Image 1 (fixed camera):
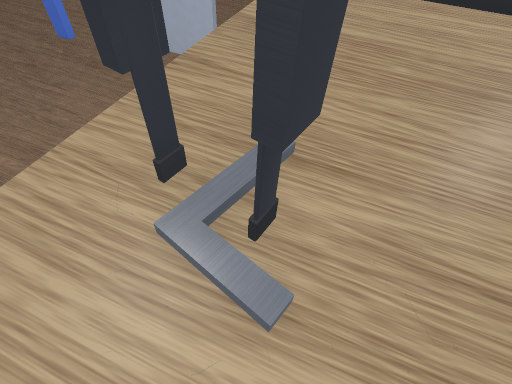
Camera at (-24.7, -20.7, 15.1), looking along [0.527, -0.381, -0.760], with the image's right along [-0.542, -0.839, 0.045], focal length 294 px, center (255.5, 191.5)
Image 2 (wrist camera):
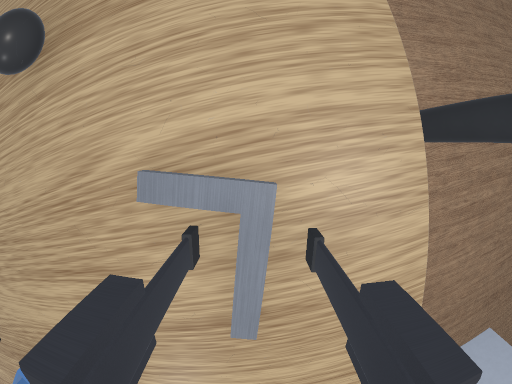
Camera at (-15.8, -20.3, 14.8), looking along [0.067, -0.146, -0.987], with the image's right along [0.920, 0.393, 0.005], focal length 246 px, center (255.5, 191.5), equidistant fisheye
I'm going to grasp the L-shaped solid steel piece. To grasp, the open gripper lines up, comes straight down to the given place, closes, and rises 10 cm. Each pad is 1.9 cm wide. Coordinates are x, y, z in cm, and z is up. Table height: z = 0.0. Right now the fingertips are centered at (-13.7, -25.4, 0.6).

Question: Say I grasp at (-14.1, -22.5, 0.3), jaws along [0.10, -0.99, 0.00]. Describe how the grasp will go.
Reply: A finger hits the L-shaped solid steel piece on the way in.
